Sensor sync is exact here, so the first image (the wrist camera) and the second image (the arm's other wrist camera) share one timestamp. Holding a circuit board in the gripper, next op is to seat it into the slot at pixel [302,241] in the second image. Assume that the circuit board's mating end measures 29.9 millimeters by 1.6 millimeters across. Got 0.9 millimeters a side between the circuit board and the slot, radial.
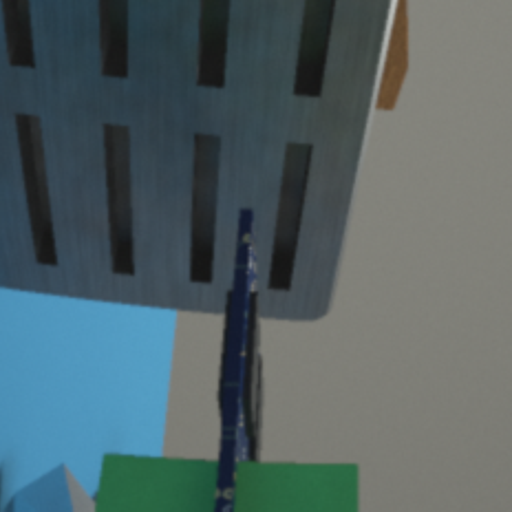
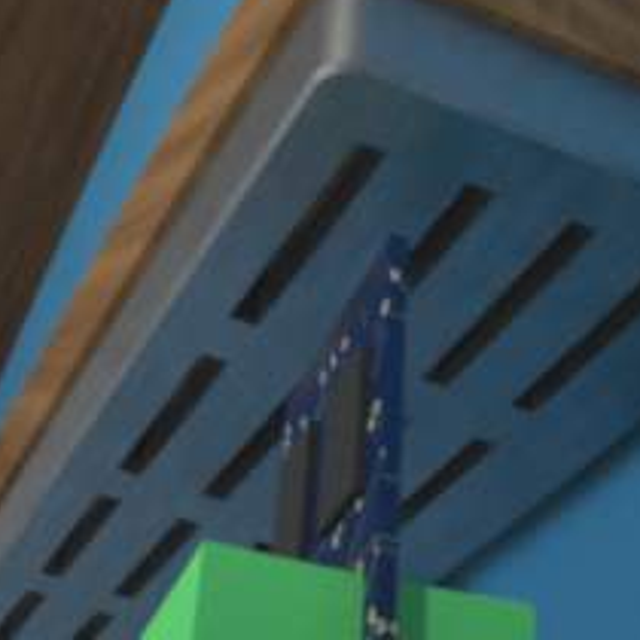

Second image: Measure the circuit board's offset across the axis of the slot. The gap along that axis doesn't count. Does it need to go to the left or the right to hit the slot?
left
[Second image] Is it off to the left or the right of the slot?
right
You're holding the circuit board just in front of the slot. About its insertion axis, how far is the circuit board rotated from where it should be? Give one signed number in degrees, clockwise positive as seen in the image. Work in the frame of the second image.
-6°
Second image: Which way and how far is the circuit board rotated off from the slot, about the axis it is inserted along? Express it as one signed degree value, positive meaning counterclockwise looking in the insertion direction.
+6°
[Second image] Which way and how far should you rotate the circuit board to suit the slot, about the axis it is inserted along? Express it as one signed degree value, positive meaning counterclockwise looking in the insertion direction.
-6°
